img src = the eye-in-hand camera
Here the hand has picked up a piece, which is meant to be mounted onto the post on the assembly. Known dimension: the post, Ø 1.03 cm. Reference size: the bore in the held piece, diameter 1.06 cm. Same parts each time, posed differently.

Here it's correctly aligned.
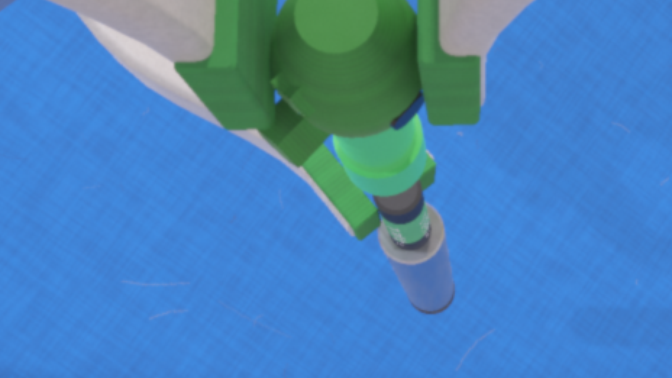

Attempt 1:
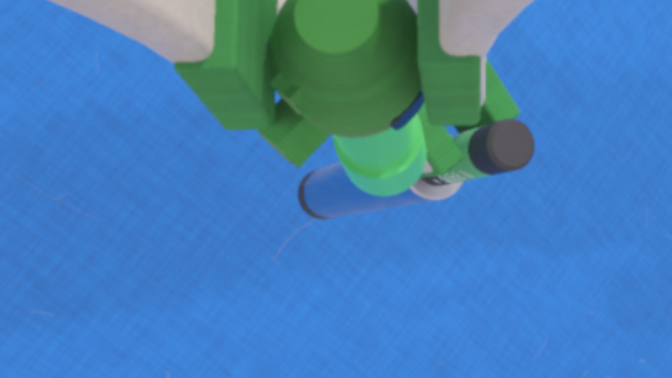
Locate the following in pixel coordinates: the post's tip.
(512,144)
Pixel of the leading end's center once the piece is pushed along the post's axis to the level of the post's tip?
(377,158)
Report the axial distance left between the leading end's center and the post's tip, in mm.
4.5

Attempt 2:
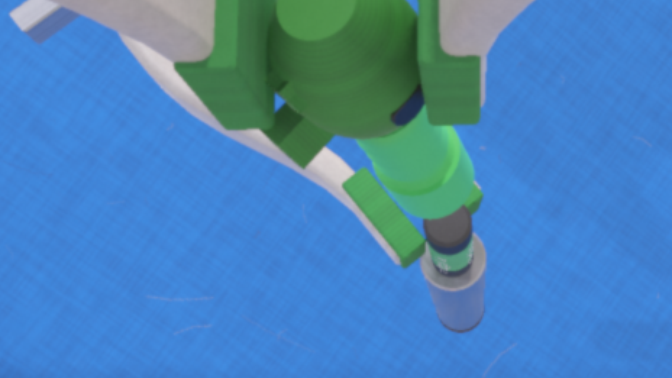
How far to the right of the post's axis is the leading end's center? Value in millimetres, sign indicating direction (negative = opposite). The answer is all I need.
-1.6
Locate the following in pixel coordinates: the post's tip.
(447,222)
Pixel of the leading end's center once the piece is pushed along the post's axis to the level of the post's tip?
(439,214)
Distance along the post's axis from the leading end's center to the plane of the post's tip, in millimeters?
Can't tell exactly from nearly end-on: about 17 to 38 mm. A side view would help.

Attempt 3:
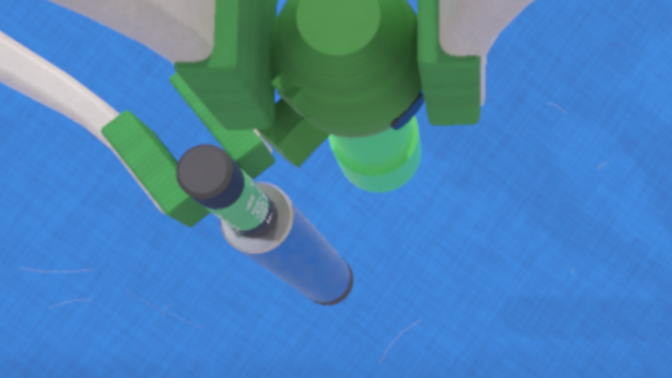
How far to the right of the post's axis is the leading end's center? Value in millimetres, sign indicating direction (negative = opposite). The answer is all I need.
32.1
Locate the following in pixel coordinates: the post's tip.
(202,170)
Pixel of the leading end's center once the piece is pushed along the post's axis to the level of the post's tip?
(380,154)
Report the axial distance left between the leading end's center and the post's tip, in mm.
1.3

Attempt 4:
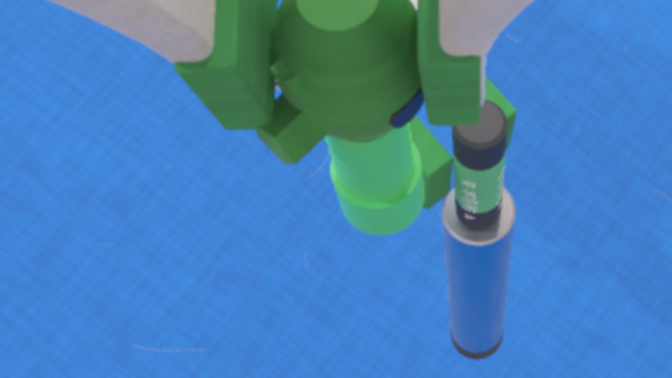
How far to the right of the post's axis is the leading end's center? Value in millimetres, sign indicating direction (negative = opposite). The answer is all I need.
-18.6
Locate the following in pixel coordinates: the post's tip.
(479,121)
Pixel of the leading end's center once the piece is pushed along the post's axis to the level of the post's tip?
(382,196)
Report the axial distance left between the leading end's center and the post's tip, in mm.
0.2

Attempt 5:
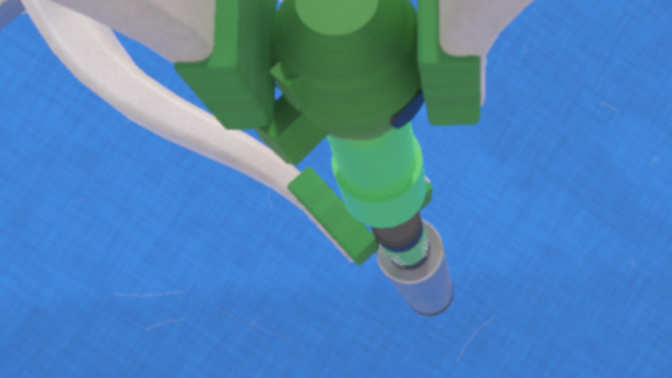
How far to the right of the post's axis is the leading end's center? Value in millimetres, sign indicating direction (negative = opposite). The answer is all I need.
-0.1
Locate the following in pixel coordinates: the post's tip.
(395,220)
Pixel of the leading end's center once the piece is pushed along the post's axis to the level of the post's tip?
(394,211)
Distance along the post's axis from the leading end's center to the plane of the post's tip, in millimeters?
Can't tell exactly from nearly end-on: about 12 to 33 mm. A side view would help.
